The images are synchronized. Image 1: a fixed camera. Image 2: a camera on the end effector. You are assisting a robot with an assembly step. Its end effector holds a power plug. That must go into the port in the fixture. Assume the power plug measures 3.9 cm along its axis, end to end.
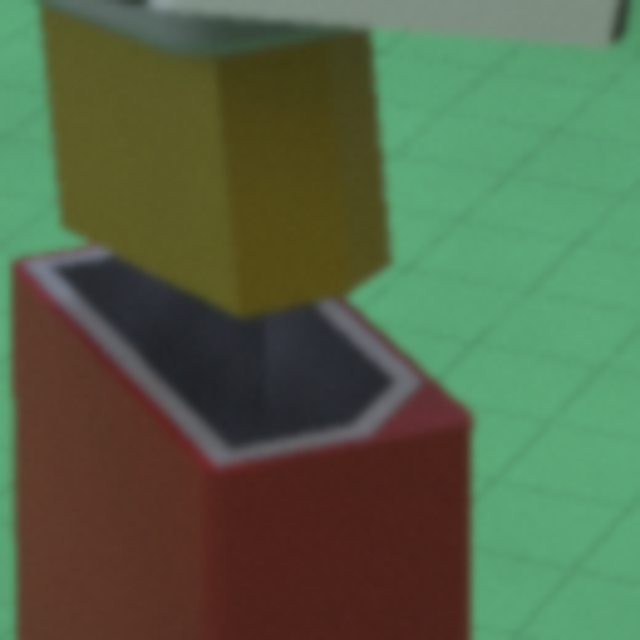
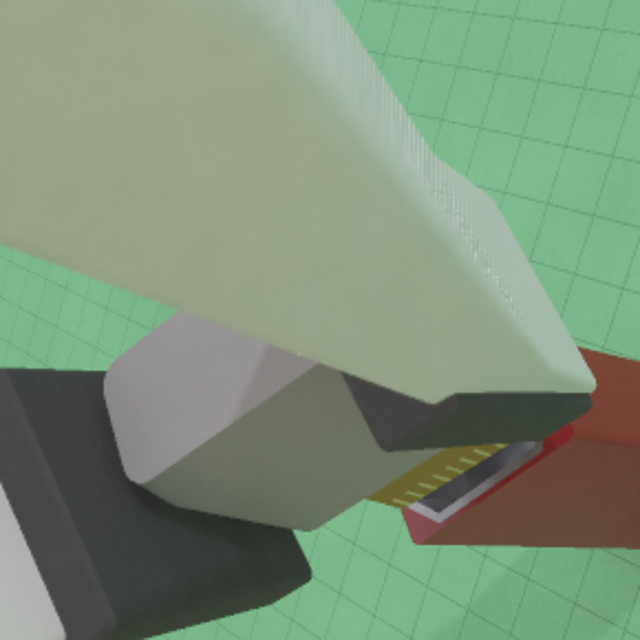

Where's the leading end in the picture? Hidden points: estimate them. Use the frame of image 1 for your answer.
(236, 256)
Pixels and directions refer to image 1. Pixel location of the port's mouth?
(233, 337)
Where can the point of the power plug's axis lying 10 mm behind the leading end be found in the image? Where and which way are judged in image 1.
(217, 53)
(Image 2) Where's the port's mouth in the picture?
(470, 442)
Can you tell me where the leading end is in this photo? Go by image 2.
(443, 440)
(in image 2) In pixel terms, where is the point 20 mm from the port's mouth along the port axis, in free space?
(347, 427)
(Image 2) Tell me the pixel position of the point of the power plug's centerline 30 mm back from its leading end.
(276, 380)
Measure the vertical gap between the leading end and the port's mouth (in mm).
4.4 mm
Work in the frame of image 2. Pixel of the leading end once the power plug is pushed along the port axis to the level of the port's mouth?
(468, 443)
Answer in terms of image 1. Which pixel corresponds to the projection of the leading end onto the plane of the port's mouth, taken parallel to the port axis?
(236, 339)
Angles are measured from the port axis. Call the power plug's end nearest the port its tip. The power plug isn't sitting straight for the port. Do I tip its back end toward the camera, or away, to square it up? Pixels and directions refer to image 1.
Toward
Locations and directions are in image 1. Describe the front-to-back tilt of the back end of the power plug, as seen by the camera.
Leaning away from the camera
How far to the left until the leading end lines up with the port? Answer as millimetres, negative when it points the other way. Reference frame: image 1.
0.2
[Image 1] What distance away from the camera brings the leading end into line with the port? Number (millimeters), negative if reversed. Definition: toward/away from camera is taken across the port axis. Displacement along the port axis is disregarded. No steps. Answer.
0.3
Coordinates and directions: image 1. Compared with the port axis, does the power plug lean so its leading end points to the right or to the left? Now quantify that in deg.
right, 5 deg
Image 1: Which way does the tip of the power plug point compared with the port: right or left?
Right
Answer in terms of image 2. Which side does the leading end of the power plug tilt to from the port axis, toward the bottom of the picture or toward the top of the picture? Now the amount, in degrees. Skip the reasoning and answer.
down, 7 deg
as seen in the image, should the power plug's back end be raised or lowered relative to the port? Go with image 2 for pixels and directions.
it should be lowered.
